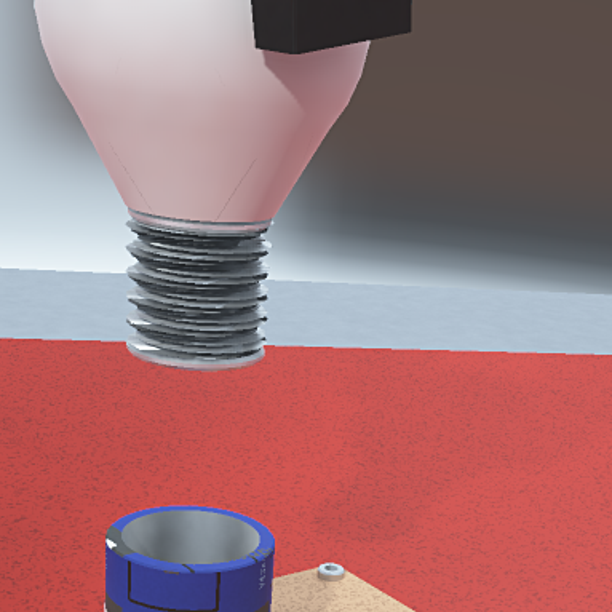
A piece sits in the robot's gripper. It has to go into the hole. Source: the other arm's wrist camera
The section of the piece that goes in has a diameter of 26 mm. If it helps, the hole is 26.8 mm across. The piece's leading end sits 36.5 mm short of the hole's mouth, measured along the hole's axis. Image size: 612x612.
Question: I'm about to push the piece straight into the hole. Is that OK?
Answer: Yes. It's lined up and straight, so slide it straight in.
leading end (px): (196, 353)
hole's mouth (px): (191, 536)
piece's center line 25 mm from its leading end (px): (200, 214)
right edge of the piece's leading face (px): (260, 357)
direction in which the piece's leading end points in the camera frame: [-0.10, 0.91, 0.40]
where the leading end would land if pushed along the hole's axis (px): (190, 535)
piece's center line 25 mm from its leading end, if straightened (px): (201, 215)
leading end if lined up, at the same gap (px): (197, 354)
